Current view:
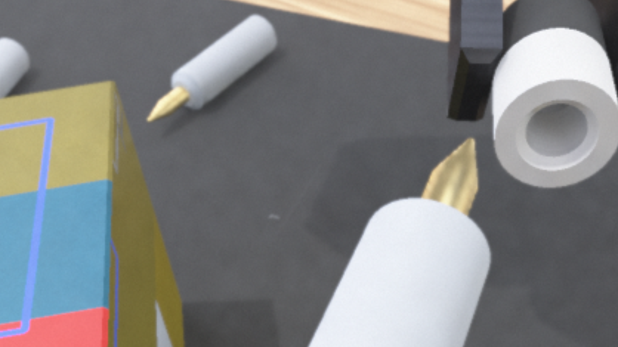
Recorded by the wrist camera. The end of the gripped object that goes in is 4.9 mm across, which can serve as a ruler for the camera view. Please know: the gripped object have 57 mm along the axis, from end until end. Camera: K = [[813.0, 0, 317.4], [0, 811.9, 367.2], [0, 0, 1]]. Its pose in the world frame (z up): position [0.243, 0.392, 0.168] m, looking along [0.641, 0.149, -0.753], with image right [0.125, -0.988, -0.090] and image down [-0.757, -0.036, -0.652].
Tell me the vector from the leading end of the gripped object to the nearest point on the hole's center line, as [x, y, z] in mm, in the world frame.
[-0.1, -10.1, -4.9]
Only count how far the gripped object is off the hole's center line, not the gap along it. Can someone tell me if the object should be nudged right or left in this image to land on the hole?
It should be nudged right.
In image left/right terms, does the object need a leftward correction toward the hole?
No
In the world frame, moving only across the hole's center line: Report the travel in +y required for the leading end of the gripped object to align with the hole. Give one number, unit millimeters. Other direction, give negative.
-10.1
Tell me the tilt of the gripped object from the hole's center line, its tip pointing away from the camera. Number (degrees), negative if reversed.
-1
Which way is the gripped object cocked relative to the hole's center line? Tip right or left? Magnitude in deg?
right, 13°
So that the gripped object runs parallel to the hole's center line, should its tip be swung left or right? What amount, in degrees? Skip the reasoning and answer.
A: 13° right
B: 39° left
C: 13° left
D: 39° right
C
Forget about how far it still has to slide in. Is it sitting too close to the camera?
Yes
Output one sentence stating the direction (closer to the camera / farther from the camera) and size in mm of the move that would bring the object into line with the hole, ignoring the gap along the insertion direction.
Move it 6.3 mm farther from the camera.
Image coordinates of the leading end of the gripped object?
(470, 141)
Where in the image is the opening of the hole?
(557, 136)
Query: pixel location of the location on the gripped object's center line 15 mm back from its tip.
(434, 231)
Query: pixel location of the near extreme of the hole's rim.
(556, 109)
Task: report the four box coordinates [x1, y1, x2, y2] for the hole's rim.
[525, 108, 588, 162]
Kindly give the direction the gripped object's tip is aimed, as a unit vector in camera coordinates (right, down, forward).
[0.34, -0.74, 0.58]
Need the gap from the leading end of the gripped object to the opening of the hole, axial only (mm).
8.7 mm
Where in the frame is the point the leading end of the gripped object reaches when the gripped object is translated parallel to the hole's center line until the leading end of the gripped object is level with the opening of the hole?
(471, 98)
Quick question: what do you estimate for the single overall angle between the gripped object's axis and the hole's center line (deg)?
13°
